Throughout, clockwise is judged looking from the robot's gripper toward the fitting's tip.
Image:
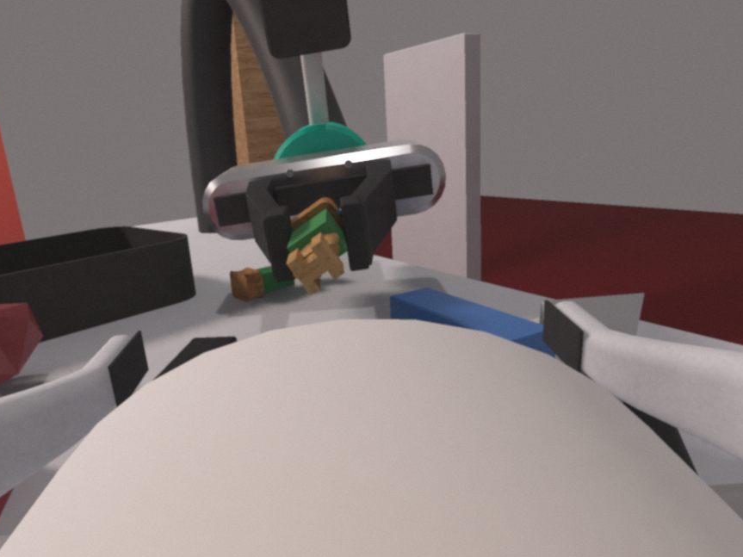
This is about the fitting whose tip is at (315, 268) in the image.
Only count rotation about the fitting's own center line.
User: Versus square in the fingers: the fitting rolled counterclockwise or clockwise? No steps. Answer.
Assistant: Clockwise
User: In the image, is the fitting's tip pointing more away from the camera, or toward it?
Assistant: Toward
